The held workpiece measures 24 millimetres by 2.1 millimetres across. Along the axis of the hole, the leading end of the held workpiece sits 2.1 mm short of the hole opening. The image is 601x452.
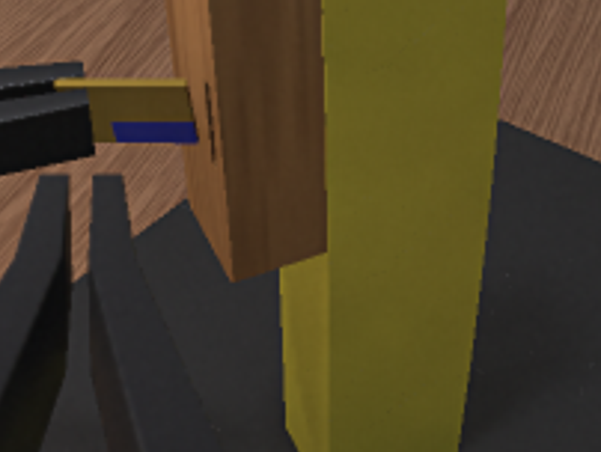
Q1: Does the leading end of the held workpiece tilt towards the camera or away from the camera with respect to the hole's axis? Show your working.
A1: If it were straight, the held workpiece would be seen about 78° from end-on
It's seen about 99° from end-on
Its tail end leans 99 - 78 = 21° away from the camera, so its leading end points towards the camera
Answer: towards
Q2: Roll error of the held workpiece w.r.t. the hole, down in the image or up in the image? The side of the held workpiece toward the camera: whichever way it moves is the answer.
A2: down
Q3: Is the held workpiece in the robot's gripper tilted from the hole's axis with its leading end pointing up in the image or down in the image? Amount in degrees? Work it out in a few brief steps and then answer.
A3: Leading end at [192, 112]
20 mm back along its center line: [112, 112]
If it were straight, that would be at [114, 134]
The difference has a component of 22.5 px up in the image
At about 4.11 px/mm, that's 22.5 / 4.11 = 5.5 mm
Its tail end leans asin(5.5 / 20) = 16° that way, so its leading end points down in the image
Answer: down, 16°
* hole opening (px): [210, 125]
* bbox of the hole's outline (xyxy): [203, 78, 217, 170]
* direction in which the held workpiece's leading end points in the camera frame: [0.98, -0.01, -0.21]
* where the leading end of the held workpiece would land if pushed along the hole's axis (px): [201, 110]
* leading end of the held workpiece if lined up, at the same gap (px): [202, 127]
